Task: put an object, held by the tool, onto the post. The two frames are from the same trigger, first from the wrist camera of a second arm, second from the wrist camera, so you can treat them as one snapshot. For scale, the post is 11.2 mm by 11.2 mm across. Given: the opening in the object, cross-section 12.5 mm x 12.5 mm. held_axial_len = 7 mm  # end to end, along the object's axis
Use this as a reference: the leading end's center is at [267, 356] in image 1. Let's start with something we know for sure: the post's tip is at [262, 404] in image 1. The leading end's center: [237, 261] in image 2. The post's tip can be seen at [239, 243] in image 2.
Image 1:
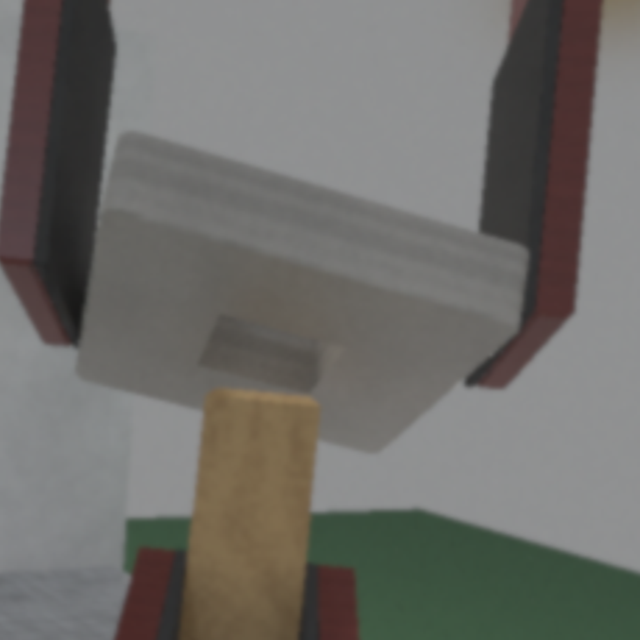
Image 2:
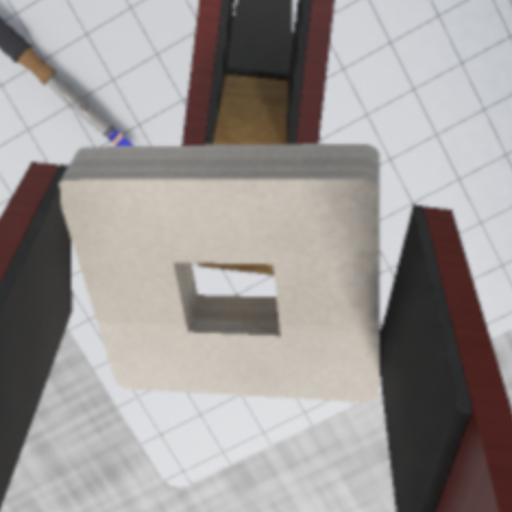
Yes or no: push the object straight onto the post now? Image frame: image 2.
No. Tilt the object's back end 4.6 deg to the right and 7.2 deg toward the viewer, pivoting on its leading end. Roll it 11.2 deg clockwise, as seen from its back end. Then push it straight on.
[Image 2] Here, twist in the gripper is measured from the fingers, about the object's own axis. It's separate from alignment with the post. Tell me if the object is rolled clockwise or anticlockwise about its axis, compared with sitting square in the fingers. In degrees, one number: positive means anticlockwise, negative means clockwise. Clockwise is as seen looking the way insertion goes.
+11.5
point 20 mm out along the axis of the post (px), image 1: [282, 211]
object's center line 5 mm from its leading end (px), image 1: [276, 311]
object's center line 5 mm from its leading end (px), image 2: [231, 287]
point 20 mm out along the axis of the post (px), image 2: [229, 337]
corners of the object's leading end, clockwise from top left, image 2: [72, 145], [380, 142], [380, 362], [129, 351]
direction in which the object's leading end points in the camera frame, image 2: [0.18, -0.64, 0.74]
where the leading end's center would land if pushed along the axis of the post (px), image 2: [239, 241]
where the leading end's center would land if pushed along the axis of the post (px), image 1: [262, 403]
